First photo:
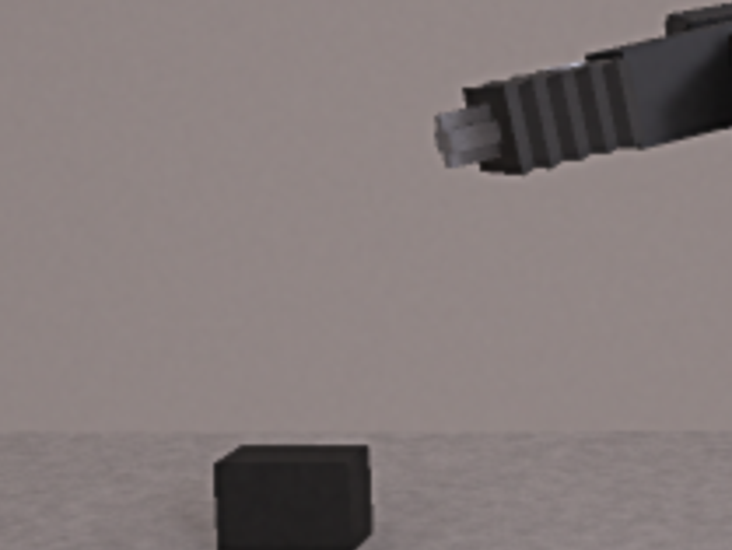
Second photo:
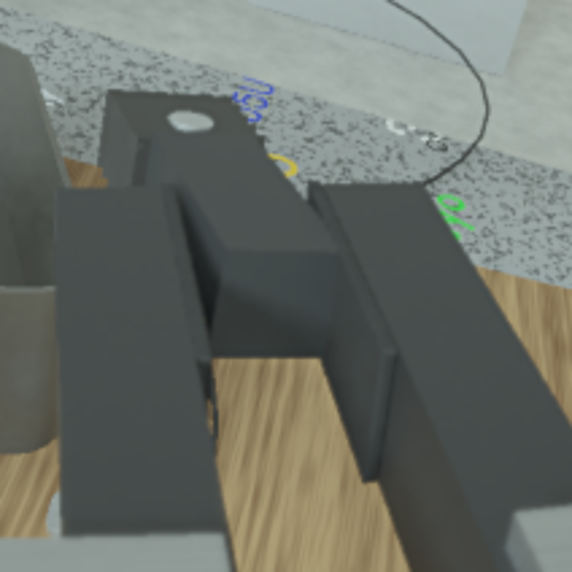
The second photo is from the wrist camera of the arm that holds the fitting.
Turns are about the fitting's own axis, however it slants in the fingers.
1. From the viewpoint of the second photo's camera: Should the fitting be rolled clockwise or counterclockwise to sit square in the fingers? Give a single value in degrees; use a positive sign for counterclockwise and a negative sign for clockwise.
6.7
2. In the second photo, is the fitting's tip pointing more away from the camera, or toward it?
away
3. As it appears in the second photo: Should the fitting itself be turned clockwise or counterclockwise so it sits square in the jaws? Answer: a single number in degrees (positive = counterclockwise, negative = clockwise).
6.7
